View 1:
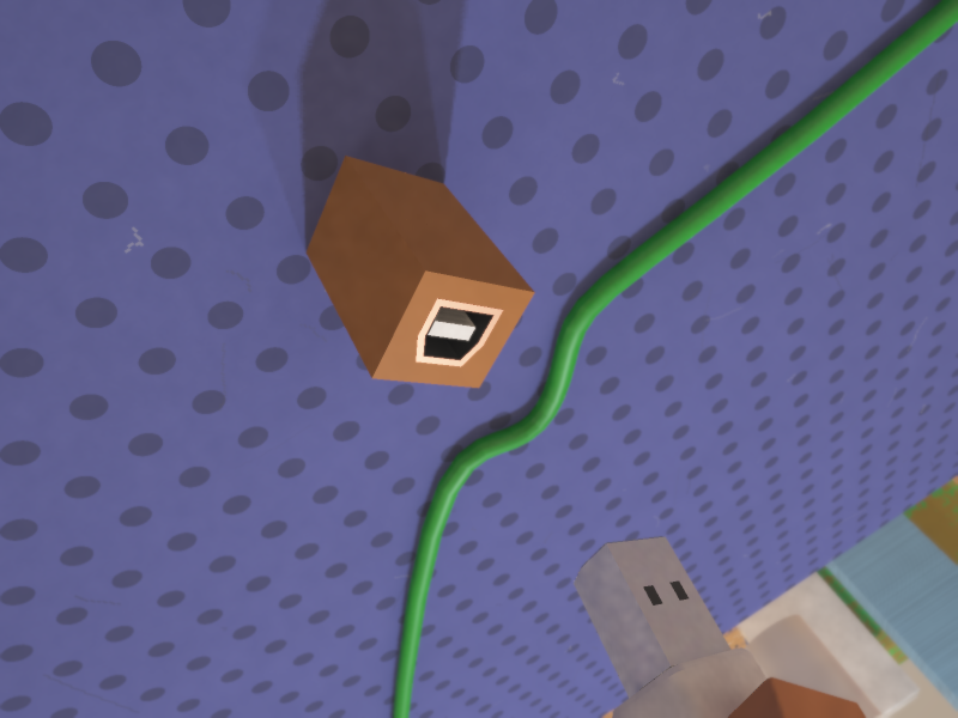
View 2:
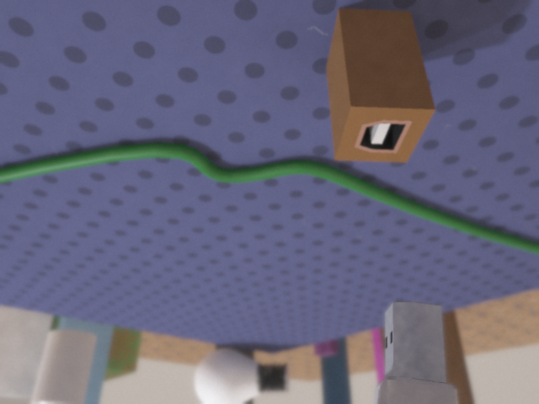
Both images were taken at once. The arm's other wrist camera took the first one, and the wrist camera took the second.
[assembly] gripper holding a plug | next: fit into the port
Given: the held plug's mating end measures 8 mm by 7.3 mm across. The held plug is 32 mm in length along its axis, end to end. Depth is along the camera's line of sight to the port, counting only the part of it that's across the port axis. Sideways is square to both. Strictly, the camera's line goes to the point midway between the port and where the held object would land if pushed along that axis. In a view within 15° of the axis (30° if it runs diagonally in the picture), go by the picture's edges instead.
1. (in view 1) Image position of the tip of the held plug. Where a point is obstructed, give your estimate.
(613, 558)
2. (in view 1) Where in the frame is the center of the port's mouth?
(454, 334)
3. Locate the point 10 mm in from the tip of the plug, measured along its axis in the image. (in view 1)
(666, 657)
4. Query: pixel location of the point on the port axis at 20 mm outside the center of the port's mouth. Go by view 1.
(528, 444)
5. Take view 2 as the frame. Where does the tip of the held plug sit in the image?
(411, 308)
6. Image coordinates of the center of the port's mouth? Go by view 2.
(381, 136)
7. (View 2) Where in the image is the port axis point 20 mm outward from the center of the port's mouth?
(395, 221)
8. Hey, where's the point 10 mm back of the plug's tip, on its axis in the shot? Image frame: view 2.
(412, 371)
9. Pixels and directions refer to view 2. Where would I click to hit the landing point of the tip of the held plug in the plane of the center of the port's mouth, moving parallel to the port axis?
(382, 138)
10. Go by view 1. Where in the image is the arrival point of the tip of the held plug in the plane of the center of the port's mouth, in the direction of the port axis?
(459, 332)
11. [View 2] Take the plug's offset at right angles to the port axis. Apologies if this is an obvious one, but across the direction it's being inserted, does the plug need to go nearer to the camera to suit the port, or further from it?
nearer
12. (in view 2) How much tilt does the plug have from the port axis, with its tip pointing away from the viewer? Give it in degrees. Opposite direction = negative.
+3
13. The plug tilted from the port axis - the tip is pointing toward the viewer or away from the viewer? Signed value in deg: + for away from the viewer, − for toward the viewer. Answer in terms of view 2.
+3
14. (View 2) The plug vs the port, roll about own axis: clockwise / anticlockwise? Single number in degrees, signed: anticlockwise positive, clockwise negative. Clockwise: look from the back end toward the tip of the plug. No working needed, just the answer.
+3
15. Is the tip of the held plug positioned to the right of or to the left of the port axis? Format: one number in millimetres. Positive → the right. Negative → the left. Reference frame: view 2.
+0.2
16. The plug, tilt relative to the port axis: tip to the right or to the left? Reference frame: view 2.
right
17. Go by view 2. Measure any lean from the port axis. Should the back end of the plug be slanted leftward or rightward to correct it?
It should be slanted rightward.
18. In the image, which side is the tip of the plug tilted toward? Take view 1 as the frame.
Right
